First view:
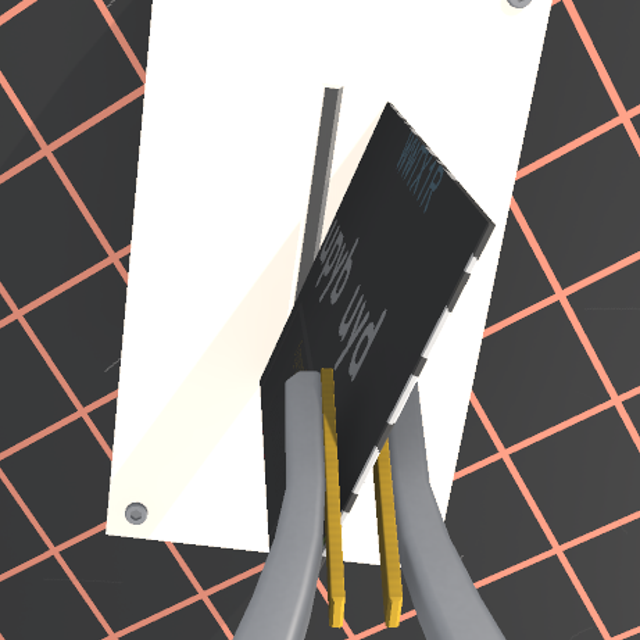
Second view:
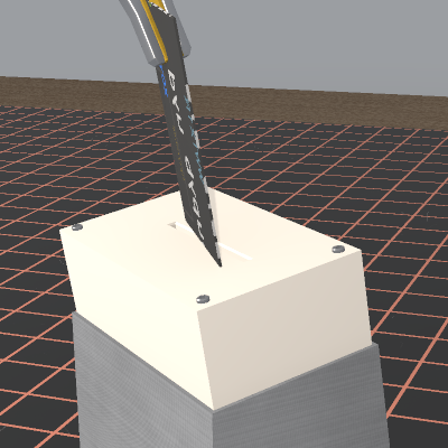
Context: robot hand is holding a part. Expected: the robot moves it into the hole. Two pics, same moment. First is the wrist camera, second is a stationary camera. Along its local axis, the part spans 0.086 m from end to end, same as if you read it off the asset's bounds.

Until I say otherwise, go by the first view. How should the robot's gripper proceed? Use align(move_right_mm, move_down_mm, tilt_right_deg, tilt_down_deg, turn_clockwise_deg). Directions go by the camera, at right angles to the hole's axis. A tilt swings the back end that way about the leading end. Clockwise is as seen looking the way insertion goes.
align(-2.6, 0.6, -1, -1, -16)

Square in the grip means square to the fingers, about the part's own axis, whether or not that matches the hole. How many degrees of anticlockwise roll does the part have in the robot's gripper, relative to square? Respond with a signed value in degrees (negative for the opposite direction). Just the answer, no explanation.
-23

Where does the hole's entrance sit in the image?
(308, 250)

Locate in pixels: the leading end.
(322, 247)

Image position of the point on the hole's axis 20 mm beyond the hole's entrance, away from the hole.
(312, 281)

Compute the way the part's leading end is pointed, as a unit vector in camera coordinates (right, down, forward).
[-0.03, -0.39, 0.92]

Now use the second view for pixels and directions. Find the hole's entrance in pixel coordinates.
(207, 240)

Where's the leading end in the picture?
(202, 242)

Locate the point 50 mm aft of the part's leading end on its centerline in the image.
(177, 109)

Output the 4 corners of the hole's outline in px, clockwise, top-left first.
(169, 224), (175, 222), (250, 258), (244, 260)

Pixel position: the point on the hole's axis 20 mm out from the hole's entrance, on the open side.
(199, 188)

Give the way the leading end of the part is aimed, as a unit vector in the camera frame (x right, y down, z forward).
[0.17, 0.91, 0.38]

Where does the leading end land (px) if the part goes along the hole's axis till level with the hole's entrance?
(203, 243)

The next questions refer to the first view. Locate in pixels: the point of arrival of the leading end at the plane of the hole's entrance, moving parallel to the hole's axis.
(322, 247)
